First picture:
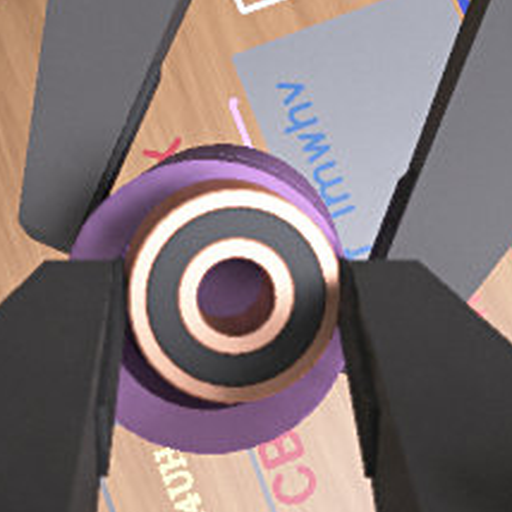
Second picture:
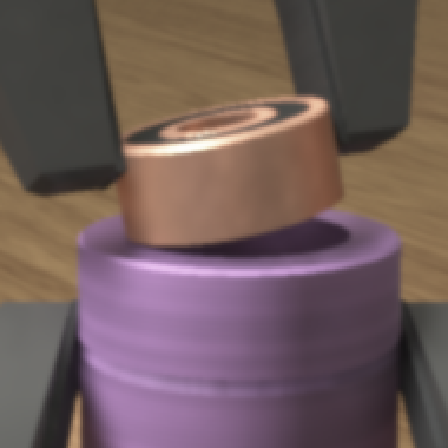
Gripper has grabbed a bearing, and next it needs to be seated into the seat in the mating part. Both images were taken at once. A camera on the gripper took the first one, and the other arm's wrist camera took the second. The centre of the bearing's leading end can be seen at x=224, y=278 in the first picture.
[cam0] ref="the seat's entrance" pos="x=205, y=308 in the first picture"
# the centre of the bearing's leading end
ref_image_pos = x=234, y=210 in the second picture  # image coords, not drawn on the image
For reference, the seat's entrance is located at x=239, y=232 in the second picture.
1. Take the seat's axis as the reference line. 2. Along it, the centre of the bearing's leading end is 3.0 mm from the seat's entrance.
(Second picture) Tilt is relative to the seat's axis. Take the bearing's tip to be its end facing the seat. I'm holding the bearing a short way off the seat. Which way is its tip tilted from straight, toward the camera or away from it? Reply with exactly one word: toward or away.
away
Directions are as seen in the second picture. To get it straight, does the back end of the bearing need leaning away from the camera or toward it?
Away from the camera
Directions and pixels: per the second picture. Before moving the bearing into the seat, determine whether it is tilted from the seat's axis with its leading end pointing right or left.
Right
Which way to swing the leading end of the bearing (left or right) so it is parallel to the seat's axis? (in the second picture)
Left
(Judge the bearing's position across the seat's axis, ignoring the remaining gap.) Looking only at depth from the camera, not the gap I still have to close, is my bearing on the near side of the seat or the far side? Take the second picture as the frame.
It's on the near side.
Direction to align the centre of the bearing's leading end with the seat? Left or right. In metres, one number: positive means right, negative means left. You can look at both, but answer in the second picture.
0.000
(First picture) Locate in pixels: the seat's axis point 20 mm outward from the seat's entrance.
x=191, y=348
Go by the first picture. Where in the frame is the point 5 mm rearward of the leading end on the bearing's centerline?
x=230, y=288
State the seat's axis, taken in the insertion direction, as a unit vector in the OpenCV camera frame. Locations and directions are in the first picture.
[0.07, -0.01, 1.00]
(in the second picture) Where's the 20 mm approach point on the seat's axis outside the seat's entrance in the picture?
x=239, y=33
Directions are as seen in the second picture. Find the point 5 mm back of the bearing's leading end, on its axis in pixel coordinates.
x=224, y=160
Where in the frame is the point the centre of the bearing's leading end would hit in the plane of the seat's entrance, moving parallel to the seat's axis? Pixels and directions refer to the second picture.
x=234, y=241
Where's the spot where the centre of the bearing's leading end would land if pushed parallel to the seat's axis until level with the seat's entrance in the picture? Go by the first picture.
x=225, y=274
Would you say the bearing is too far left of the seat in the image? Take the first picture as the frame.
No
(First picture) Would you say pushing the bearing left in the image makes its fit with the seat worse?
No
